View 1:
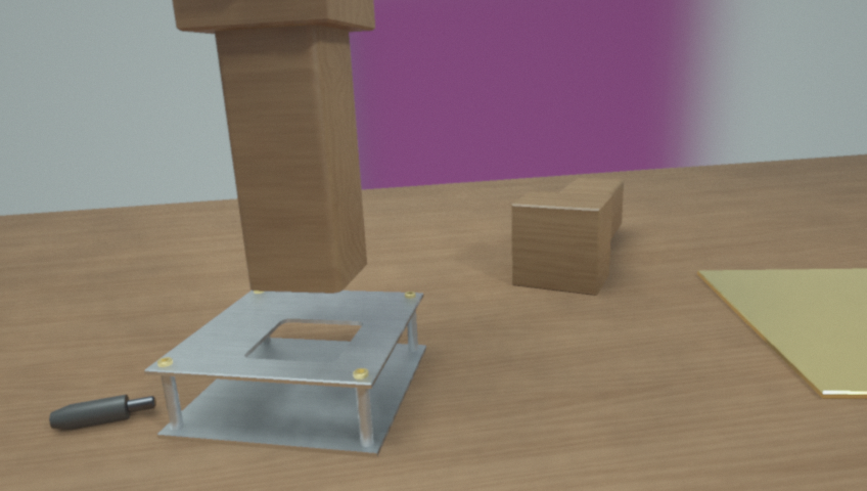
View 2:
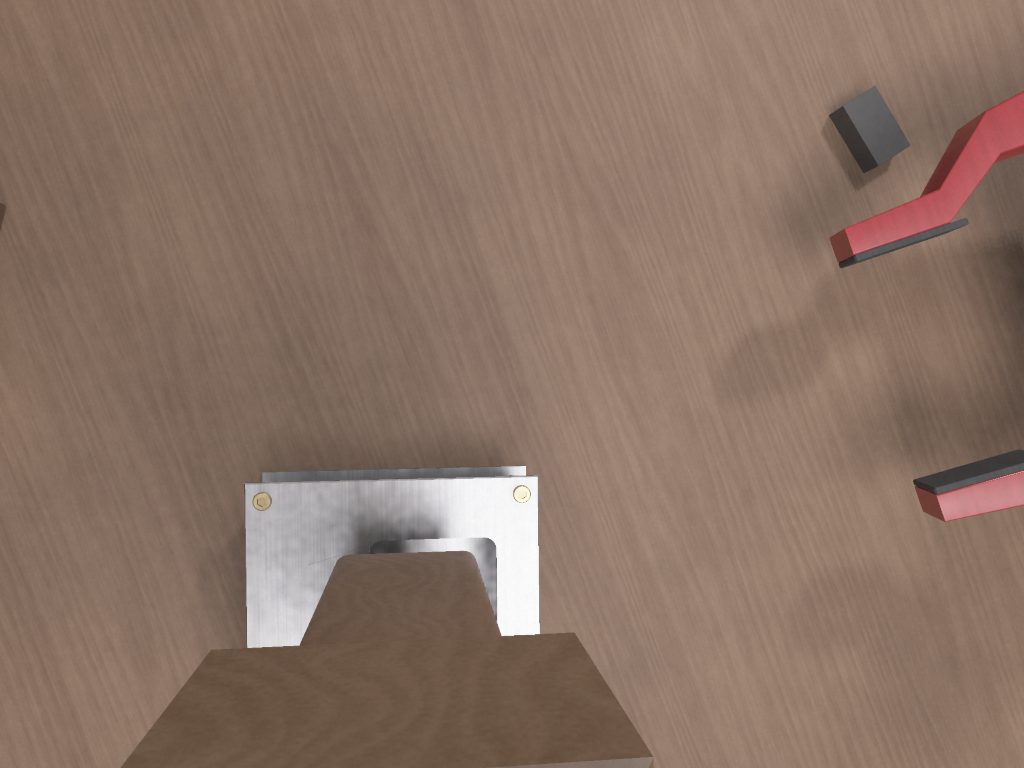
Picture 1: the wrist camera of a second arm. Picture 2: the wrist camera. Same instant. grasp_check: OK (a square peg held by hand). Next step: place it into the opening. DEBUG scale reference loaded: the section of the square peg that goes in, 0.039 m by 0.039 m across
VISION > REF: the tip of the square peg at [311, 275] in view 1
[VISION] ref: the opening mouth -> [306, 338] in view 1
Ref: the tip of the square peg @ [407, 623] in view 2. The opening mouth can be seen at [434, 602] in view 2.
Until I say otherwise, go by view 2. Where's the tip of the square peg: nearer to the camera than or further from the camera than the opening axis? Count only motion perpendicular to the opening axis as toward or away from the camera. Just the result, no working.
Nearer
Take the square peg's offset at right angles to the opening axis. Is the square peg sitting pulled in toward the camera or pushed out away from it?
Pulled in toward the camera, 1.8 mm.
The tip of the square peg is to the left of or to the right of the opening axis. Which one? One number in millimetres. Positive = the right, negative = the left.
-8.0
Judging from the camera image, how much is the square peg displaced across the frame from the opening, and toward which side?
8.0 mm toward the left
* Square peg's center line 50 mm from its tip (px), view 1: [298, 157]
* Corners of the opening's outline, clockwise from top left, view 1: [240, 357], [283, 318], [365, 321], [334, 363]
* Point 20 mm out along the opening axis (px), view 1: [301, 294]
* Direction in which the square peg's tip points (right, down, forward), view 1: [0.04, 0.96, 0.28]
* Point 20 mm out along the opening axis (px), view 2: [435, 622]
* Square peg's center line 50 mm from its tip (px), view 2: [404, 694]
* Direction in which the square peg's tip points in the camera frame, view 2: [-0.11, 0.00, 0.99]
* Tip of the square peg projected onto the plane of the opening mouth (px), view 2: [408, 598]
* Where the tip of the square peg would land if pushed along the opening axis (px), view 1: [317, 330]
